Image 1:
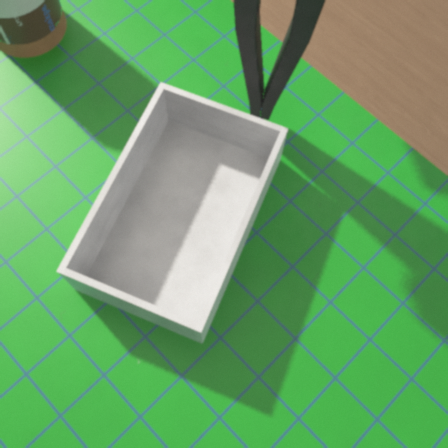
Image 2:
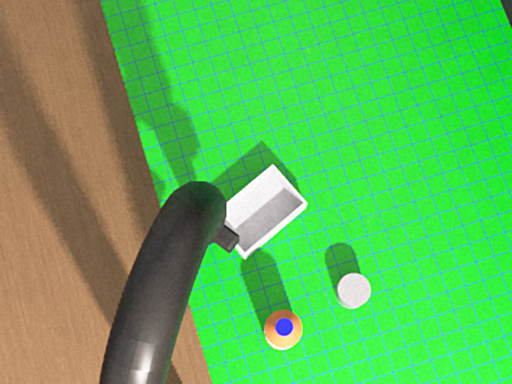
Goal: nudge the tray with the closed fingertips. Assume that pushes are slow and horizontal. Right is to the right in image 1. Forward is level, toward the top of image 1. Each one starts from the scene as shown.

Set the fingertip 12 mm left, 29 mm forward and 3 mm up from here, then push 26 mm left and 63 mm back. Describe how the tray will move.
It slides along with almost no turn.

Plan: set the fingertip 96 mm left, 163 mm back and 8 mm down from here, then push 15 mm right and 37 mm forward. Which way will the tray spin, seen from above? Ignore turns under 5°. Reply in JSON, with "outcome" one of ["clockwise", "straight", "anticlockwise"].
{"outcome": "straight"}

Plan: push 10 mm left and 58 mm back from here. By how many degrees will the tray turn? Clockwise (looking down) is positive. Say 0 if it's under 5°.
13

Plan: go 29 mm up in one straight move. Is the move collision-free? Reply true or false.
true

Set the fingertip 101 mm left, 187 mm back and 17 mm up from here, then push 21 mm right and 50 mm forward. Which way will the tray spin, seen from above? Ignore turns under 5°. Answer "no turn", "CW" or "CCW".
no turn

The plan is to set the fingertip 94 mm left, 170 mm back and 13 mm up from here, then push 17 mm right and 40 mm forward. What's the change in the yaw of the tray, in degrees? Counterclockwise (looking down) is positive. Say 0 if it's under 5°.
0
